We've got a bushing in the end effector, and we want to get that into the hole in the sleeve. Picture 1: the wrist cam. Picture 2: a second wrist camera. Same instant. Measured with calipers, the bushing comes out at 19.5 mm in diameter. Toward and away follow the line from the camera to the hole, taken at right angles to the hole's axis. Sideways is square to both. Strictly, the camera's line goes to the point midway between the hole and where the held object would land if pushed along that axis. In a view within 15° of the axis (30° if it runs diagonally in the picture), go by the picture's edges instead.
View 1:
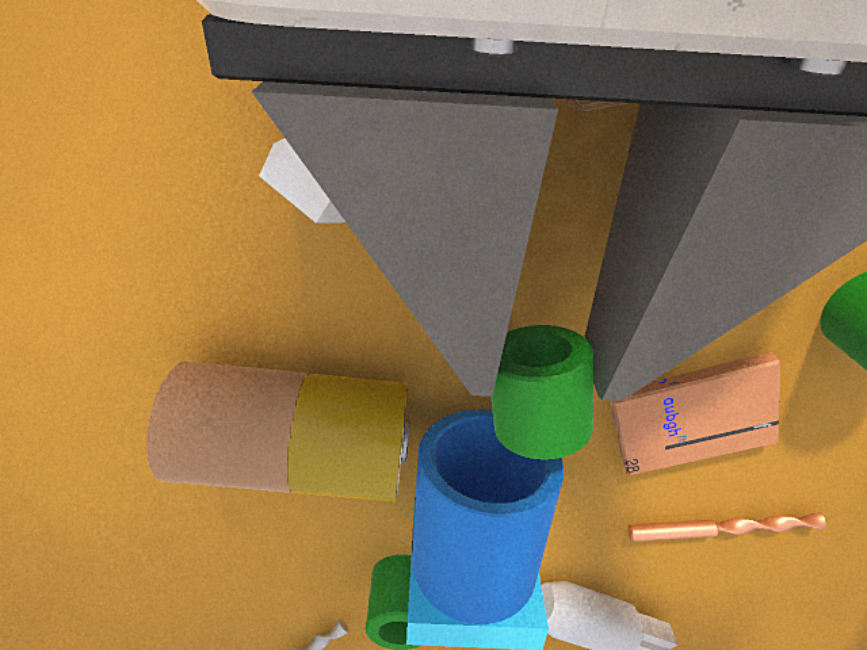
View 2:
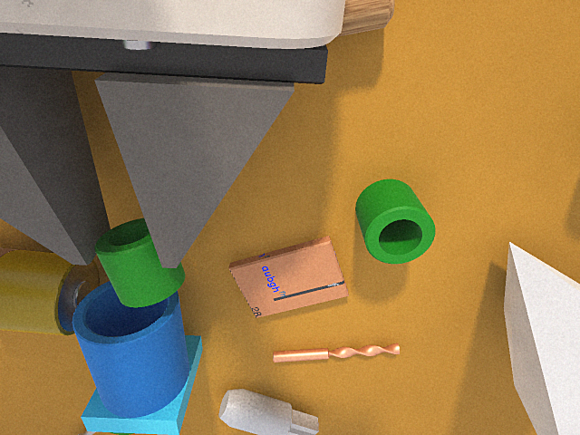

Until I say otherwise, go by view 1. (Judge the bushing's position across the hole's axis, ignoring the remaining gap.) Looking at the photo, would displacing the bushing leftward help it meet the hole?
Yes

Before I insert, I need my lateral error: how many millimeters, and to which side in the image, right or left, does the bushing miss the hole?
9.3 mm, right

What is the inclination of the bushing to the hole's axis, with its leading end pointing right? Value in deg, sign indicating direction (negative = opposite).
+11.6

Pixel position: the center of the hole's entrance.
(490, 455)

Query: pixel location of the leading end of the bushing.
(542, 425)

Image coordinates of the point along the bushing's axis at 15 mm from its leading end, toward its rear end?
(539, 363)

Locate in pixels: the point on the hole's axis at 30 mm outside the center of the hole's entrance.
(508, 335)

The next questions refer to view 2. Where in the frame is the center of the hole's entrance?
(127, 304)

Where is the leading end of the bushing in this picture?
(153, 284)

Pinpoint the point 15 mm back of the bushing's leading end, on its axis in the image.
(135, 243)

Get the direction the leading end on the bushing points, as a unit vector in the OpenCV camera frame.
[0.14, 0.87, 0.47]

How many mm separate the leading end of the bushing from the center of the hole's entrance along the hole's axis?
9.4 mm

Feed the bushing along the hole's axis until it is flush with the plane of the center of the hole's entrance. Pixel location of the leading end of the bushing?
(157, 307)

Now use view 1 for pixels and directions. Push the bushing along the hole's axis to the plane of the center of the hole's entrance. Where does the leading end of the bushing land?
(535, 459)

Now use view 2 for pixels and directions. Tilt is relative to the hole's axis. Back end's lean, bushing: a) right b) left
b

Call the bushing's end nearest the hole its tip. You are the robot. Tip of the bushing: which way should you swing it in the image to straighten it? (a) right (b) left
b
